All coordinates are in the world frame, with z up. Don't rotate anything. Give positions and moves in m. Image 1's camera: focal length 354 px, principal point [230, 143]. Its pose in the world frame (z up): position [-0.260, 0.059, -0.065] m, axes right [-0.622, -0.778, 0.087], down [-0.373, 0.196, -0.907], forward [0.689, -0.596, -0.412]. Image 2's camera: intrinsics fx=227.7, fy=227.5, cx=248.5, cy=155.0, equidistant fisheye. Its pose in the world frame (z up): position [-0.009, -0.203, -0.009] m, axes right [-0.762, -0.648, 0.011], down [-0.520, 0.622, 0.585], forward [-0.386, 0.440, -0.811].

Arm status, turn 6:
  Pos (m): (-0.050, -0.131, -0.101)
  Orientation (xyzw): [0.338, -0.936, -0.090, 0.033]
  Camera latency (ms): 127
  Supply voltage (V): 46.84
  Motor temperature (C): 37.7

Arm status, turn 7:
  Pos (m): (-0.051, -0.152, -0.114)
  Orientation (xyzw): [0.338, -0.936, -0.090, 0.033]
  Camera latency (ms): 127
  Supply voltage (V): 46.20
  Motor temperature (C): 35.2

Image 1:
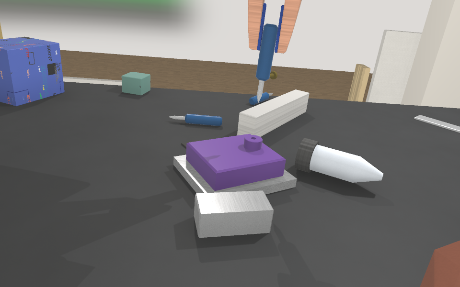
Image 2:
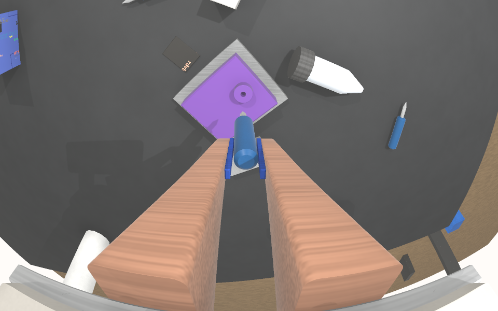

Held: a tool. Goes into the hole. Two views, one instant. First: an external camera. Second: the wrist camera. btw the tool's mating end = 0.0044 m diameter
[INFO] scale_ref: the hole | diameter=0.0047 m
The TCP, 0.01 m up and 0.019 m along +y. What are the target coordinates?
(-0.051, -0.133, -0.104)
